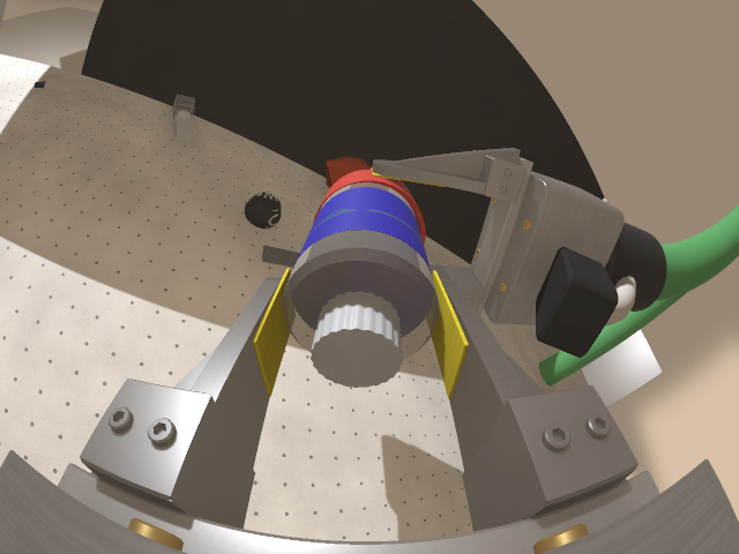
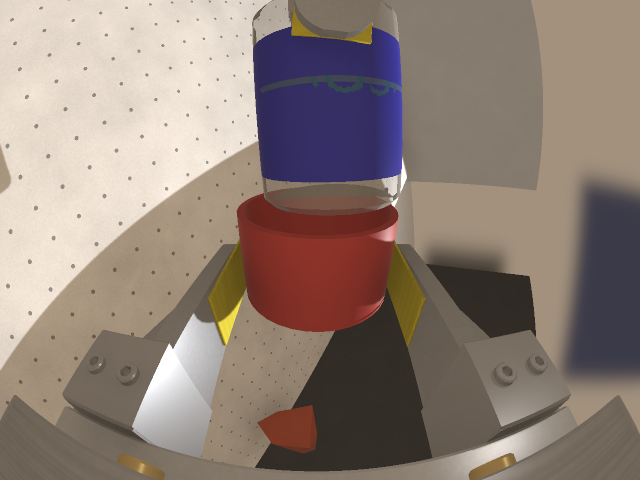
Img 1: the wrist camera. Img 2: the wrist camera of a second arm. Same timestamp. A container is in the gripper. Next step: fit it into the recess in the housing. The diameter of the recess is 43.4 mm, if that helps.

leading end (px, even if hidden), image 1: [366, 229]
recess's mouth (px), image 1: [368, 236]
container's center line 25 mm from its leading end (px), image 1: [364, 261]
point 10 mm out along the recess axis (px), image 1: [368, 246]
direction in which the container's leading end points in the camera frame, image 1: [0.04, -0.59, 0.81]
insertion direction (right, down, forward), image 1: [0.01, -0.54, 0.84]
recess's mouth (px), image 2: [317, 205]
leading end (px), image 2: [332, 196]
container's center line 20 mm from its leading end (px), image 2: [330, 128]
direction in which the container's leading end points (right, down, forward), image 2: [0.05, 0.89, 0.44]
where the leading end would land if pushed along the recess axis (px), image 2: [331, 204]
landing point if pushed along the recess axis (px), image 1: [366, 226]

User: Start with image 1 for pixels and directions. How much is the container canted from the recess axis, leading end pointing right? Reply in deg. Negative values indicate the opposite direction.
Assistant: +1

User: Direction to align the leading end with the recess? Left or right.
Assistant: right

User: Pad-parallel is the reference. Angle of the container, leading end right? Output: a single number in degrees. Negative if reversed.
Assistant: +2

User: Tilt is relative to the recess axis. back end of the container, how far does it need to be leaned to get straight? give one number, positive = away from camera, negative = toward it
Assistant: -4°

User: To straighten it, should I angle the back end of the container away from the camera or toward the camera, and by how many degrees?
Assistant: Toward the camera, 4 degrees

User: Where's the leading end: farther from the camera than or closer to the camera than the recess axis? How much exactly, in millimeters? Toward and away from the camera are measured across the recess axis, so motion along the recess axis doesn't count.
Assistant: 4.4 mm closer

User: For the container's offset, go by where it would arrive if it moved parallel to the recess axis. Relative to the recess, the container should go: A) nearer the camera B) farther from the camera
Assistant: B
